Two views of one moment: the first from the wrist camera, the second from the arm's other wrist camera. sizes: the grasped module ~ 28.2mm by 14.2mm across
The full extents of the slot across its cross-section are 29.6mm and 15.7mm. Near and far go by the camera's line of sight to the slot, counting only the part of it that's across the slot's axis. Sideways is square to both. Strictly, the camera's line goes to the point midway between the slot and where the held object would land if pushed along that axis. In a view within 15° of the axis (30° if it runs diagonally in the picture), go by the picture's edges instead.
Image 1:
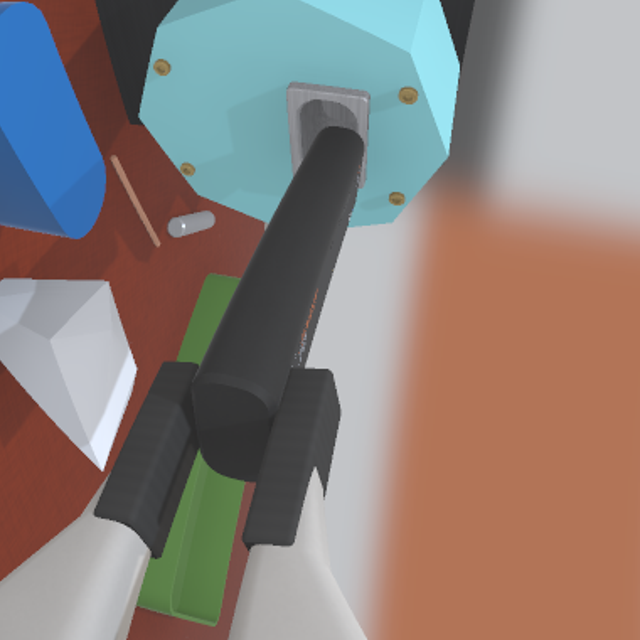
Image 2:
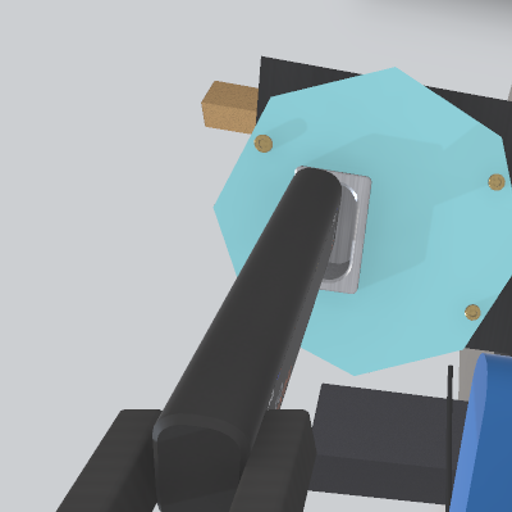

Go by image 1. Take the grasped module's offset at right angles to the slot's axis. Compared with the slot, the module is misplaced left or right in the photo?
Right
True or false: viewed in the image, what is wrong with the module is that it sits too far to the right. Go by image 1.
True
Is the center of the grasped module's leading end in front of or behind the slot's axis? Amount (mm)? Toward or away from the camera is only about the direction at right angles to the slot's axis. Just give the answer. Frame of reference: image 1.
behind, 5 mm
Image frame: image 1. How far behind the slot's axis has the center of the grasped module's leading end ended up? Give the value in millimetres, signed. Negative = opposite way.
5
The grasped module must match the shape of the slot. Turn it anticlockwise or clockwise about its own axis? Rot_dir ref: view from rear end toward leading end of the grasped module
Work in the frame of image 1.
anticlockwise
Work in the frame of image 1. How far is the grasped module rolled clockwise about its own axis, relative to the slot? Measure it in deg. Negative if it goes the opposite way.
4
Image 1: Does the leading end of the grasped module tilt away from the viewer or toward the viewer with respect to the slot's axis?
away
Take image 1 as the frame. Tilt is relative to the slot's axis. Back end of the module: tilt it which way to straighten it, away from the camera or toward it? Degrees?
Away from the camera, 19°
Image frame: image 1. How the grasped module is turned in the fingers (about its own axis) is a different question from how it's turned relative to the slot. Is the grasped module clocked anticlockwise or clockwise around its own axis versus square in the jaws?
clockwise
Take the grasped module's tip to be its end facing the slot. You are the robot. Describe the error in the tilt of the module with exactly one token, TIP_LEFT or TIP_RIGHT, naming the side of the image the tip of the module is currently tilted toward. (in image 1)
TIP_RIGHT
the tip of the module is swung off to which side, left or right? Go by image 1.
right
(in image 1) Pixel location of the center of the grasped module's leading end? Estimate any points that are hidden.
(336, 170)
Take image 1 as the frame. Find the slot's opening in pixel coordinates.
(327, 142)
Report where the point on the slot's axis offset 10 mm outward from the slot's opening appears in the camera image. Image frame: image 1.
(318, 167)
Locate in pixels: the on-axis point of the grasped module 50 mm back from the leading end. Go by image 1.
(293, 275)
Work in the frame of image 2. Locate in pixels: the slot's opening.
(326, 232)
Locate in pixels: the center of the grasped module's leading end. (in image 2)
(314, 212)
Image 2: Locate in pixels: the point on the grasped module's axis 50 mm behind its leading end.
(271, 313)
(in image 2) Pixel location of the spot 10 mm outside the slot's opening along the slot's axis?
(322, 237)
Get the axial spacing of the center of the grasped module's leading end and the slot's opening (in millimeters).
4 mm
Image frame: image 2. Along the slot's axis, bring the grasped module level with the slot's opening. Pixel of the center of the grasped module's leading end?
(316, 210)
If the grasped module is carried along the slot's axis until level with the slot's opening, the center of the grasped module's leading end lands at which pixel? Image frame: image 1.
(339, 159)
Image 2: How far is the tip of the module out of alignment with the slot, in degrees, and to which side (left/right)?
3 degrees, right
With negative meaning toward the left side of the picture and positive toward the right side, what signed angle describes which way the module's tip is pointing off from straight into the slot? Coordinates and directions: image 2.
+3°
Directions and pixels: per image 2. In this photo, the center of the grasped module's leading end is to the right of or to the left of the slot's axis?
left
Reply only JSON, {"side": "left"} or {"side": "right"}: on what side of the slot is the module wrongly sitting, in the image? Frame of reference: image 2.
{"side": "left"}
